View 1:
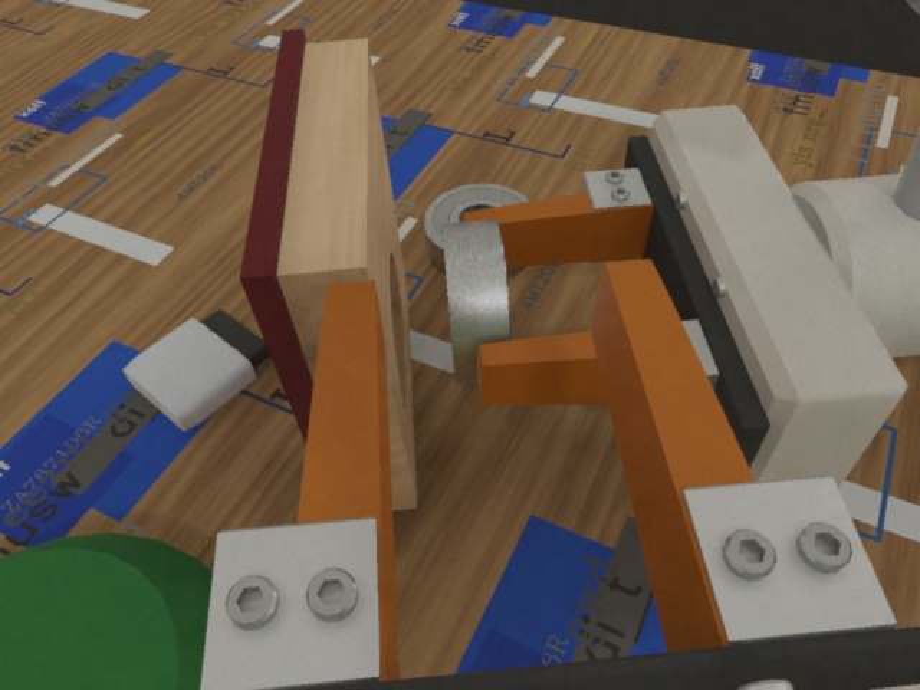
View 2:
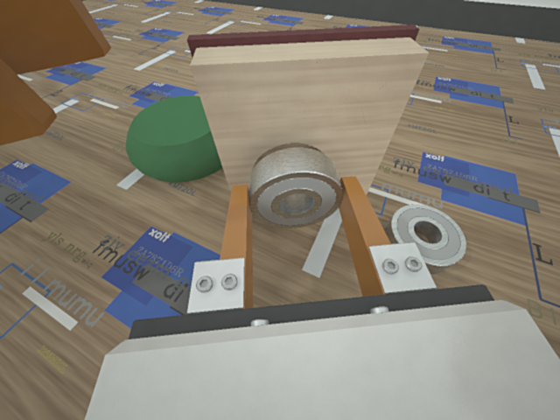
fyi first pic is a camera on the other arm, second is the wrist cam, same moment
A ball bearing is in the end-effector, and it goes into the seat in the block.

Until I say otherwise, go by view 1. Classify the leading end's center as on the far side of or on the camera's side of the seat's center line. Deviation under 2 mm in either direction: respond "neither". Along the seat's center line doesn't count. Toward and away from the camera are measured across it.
camera's side
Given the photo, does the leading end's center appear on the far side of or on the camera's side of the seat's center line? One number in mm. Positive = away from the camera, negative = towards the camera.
-8
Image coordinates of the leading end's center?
(448, 305)
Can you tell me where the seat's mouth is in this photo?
(400, 333)
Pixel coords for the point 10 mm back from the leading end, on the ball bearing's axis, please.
(485, 302)
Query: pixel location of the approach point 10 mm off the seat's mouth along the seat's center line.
(435, 329)
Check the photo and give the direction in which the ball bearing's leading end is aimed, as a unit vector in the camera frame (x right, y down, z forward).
[-1.00, 0.09, -0.01]
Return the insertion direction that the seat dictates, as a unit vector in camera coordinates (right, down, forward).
[-1.00, 0.10, -0.01]
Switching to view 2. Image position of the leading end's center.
(293, 181)
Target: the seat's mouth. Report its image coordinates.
(291, 175)
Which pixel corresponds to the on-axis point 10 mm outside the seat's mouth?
(293, 187)
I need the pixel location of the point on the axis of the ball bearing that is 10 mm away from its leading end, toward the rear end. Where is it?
(295, 197)
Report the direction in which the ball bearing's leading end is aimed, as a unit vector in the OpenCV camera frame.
[-0.09, -0.80, 0.59]
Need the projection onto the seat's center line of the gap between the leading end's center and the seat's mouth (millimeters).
15 mm
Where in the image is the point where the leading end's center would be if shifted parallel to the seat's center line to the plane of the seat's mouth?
(289, 162)
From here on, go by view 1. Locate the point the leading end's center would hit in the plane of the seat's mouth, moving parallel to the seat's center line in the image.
(395, 310)
